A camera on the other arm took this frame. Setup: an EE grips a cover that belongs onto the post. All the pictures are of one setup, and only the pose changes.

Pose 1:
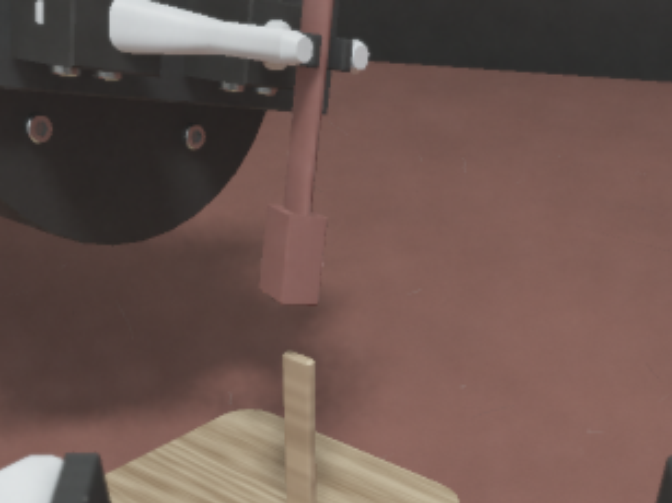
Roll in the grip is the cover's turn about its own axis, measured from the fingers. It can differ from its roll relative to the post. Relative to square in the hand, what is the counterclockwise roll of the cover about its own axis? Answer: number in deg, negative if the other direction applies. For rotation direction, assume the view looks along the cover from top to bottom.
-23
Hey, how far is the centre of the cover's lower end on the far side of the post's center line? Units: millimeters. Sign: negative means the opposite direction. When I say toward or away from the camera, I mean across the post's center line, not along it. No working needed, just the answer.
0.3
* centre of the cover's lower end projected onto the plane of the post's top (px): [289, 355]

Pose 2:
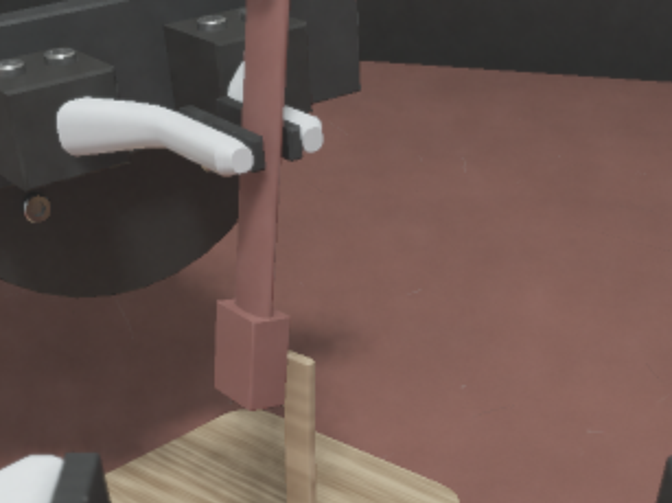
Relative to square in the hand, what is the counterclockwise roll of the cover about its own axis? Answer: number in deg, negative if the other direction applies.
0
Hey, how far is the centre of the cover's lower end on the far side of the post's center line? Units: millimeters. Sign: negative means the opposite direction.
-18.1
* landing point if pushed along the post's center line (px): [249, 407]

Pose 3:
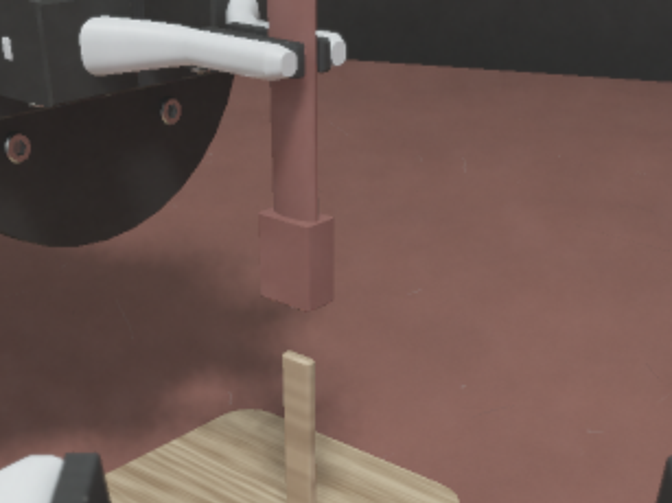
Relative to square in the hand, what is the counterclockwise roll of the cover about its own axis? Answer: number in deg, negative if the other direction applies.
0
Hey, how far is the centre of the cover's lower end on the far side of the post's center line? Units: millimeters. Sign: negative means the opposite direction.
0.0
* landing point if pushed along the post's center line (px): [298, 355]

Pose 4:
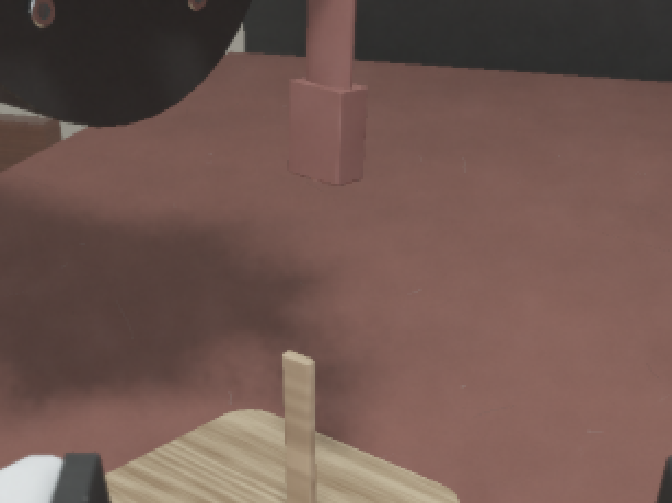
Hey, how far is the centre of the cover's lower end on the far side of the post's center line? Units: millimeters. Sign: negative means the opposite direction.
6.6
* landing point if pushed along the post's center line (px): [326, 339]

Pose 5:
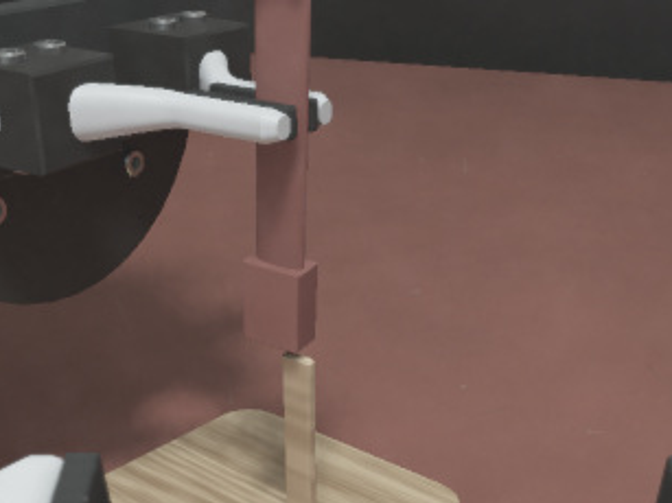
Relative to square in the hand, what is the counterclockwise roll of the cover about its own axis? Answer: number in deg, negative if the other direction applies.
4
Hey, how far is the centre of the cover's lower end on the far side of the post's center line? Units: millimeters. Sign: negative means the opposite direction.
2.0
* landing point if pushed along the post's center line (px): [279, 350]

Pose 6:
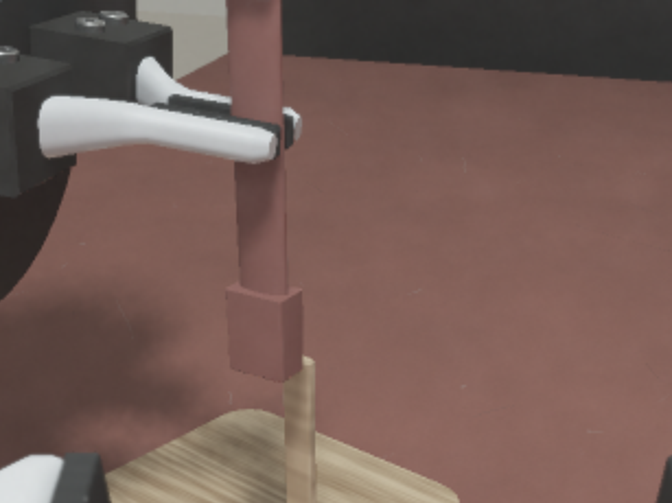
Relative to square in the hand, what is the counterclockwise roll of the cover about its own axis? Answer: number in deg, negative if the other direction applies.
-14
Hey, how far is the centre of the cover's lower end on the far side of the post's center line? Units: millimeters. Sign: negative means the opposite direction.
-5.3
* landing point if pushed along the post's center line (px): [266, 370]

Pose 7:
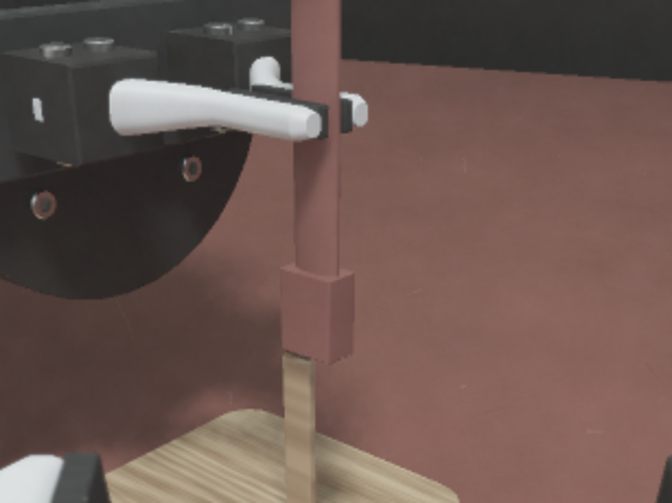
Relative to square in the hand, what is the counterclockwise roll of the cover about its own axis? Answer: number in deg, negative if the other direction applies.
0
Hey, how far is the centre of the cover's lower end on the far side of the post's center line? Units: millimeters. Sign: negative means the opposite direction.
-2.6
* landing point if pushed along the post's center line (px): [317, 362]

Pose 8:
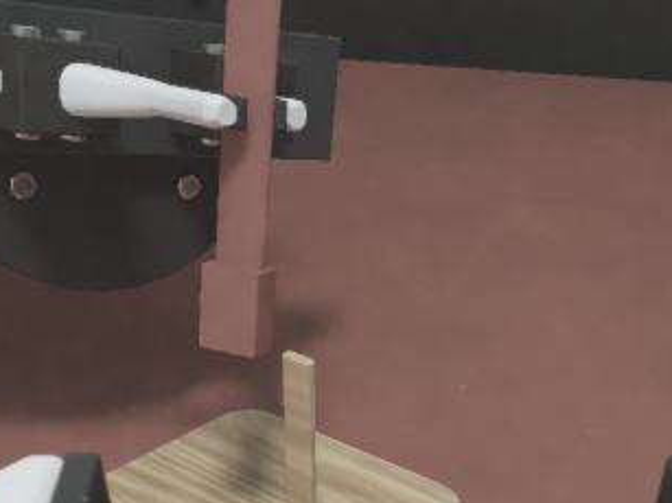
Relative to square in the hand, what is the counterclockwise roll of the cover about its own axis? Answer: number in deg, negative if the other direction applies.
28
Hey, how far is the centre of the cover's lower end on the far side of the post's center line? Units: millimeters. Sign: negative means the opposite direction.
-0.1
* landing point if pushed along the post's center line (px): [235, 357]
